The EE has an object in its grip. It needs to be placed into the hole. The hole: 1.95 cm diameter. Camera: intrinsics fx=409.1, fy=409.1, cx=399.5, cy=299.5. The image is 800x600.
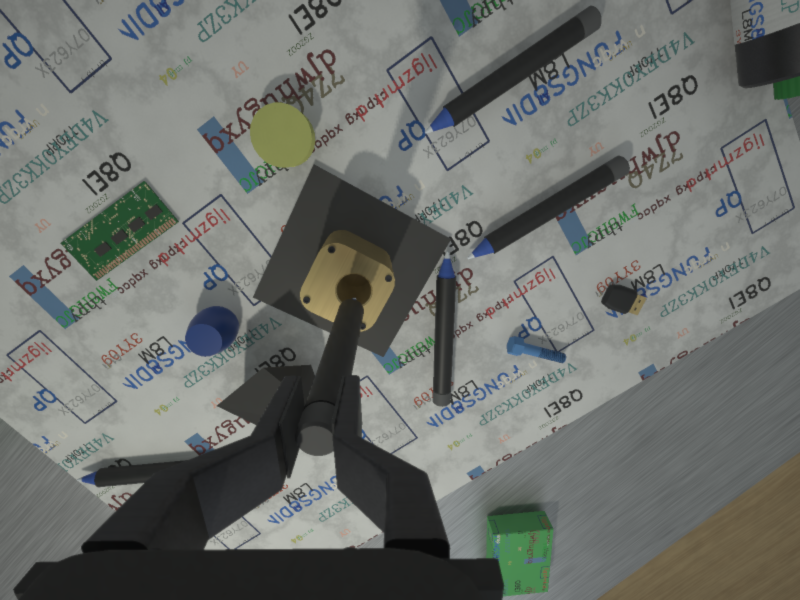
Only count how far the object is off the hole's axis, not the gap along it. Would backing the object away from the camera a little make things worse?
Yes
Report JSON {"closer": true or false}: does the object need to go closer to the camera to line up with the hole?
{"closer": true}
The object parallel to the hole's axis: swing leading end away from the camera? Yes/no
yes
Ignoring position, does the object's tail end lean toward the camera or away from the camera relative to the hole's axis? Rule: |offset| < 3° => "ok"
away
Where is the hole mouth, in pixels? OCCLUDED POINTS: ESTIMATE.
(353, 291)
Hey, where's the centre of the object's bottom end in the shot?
(354, 298)
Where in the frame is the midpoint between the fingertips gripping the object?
(324, 401)
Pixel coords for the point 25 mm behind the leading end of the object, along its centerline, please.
(349, 317)
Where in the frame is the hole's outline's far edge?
(351, 307)
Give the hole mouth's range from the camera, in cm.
23.1 cm
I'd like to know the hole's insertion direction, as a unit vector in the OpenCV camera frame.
[-0.07, -0.31, 0.95]
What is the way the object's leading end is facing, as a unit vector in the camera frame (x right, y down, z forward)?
[0.00, -0.38, 0.92]
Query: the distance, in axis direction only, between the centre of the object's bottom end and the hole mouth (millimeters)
0.2
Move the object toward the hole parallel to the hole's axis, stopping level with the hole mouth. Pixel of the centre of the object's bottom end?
(354, 298)
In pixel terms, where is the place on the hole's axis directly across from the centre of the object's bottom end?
(353, 291)
